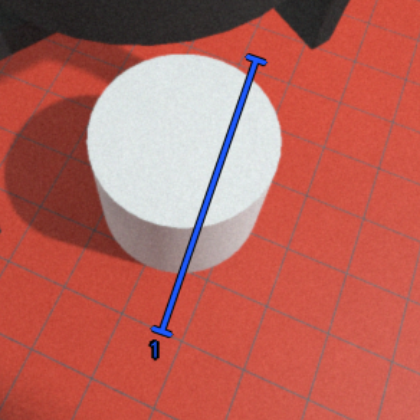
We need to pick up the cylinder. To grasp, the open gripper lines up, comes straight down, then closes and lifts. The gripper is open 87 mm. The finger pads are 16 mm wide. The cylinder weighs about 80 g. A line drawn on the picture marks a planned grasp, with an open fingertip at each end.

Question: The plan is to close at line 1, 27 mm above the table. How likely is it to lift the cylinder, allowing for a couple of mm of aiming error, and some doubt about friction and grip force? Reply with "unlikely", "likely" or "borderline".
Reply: likely
